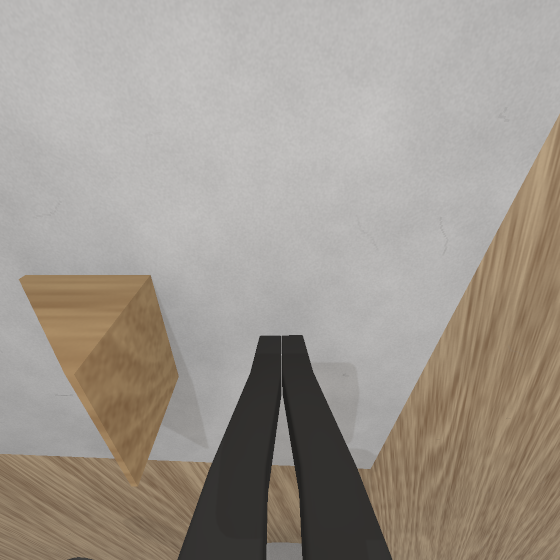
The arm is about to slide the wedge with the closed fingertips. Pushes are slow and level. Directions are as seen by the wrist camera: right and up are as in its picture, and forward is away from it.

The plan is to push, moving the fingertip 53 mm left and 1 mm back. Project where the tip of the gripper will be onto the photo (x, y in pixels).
(139, 346)

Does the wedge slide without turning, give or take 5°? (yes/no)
yes

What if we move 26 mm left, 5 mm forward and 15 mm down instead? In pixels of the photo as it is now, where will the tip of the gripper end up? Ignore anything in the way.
(215, 381)
